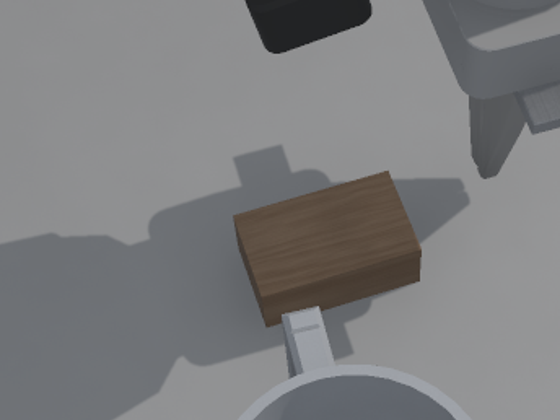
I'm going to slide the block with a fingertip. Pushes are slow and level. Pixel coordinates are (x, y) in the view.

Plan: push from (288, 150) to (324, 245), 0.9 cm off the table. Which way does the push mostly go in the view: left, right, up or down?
down

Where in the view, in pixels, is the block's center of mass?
(327, 248)

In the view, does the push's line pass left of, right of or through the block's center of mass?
Through it

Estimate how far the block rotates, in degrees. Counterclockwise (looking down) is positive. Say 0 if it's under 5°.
0
